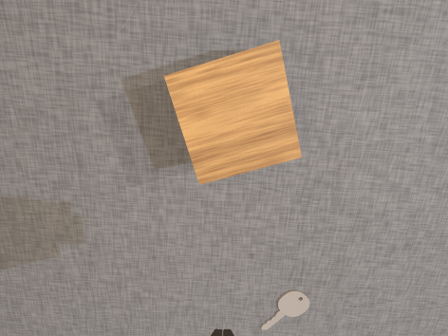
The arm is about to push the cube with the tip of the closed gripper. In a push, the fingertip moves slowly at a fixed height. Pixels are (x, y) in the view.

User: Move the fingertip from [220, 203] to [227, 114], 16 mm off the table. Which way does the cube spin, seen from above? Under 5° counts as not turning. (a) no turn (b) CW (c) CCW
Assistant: b
